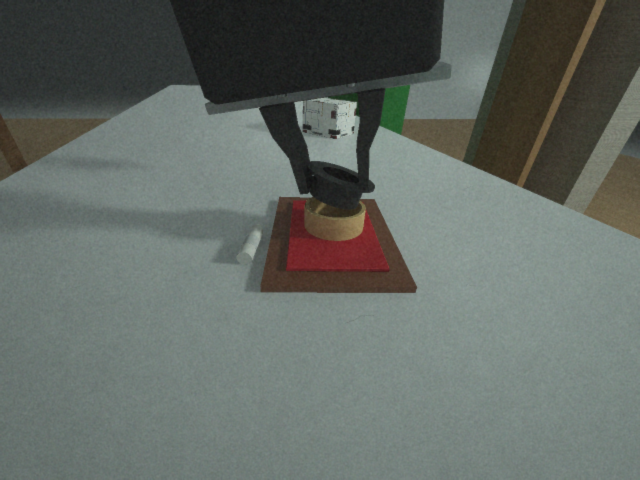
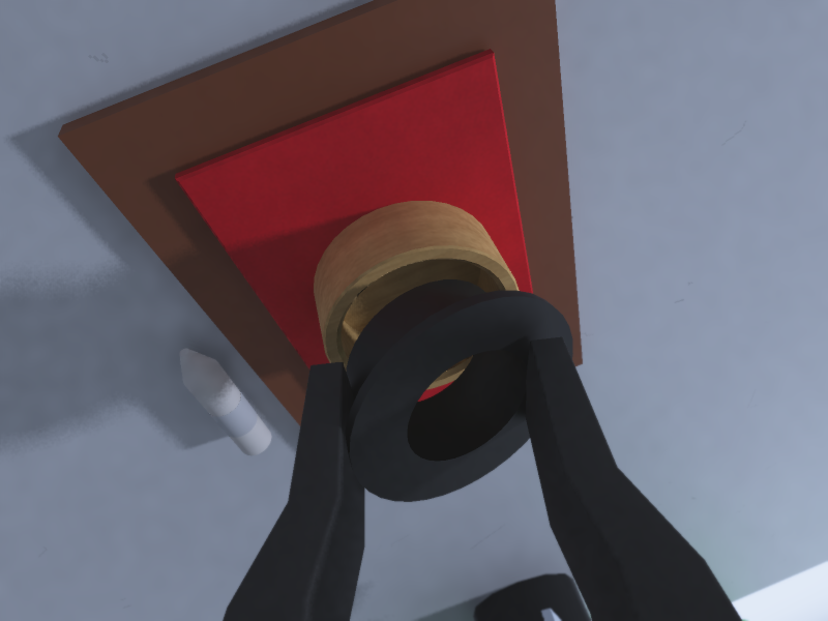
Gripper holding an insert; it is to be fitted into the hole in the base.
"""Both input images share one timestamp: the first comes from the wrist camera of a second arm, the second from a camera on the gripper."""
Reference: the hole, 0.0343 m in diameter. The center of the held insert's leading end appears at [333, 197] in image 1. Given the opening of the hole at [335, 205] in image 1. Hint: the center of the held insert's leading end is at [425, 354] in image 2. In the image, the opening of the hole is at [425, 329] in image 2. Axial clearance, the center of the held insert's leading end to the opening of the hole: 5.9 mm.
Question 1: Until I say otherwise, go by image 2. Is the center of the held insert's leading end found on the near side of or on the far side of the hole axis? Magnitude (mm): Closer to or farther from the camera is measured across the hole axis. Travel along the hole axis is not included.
0.6 mm to the far side
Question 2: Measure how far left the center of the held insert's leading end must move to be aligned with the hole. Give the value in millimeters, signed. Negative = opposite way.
-1.6
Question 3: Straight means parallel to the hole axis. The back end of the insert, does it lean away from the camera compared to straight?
No
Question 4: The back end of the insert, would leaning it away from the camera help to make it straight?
Yes
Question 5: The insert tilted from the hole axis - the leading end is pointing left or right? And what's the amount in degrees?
15 degrees left
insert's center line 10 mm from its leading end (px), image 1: [338, 183]
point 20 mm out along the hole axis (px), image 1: [337, 176]
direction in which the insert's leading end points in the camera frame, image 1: [-0.30, 0.84, 0.46]
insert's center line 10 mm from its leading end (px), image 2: [452, 386]
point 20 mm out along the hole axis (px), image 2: [454, 406]
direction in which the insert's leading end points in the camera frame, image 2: [-0.47, -0.53, 0.71]
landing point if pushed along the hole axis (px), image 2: [418, 333]
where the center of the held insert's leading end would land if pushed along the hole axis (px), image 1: [332, 205]
